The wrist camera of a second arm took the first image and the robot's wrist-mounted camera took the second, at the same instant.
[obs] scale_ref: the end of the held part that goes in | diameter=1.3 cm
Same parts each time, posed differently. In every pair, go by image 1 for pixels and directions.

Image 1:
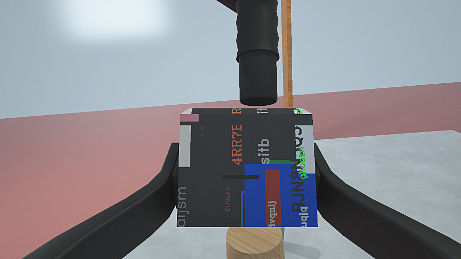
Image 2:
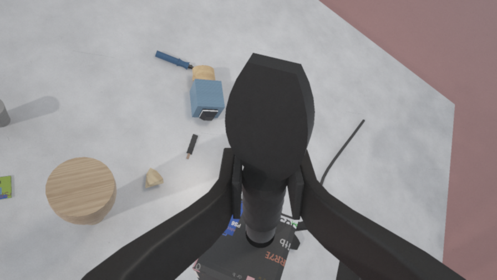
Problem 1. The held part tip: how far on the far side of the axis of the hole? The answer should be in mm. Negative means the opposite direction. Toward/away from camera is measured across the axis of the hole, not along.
0

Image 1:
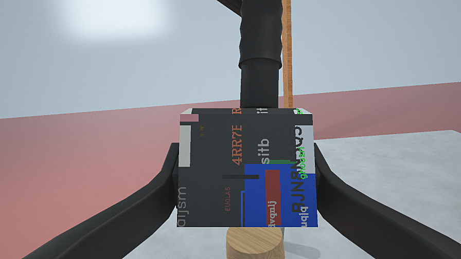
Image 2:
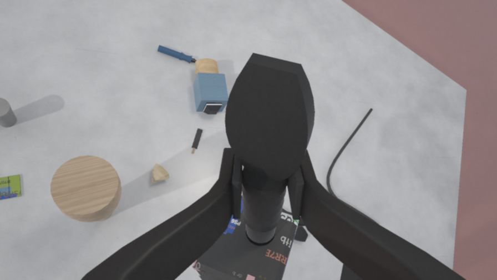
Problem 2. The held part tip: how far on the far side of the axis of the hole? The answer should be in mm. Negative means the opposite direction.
0

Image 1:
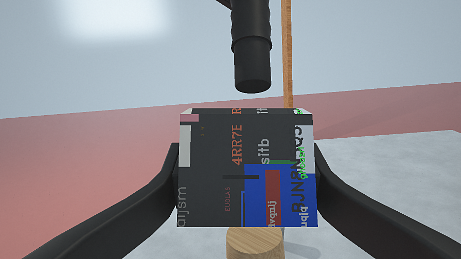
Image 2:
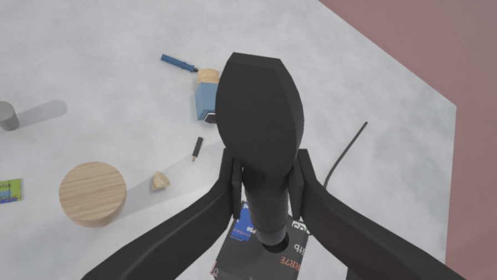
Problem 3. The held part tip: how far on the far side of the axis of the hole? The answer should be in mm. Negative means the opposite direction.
2

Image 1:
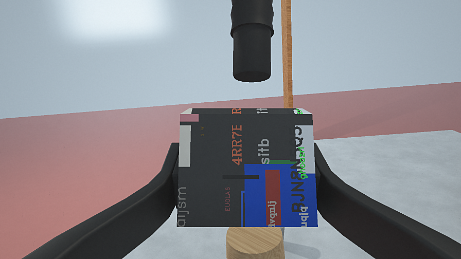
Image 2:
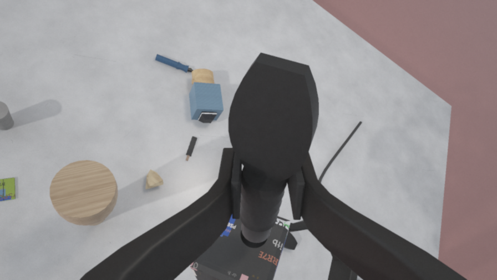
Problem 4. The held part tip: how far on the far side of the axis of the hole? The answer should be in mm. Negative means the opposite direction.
-2

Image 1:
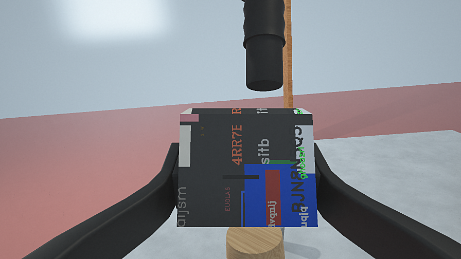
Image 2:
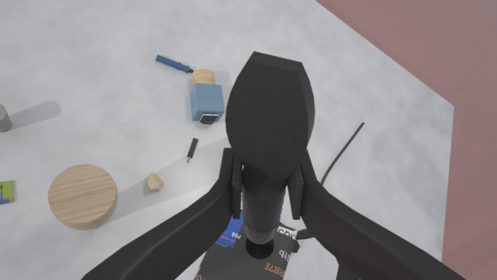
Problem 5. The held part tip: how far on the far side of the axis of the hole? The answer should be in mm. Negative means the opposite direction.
1
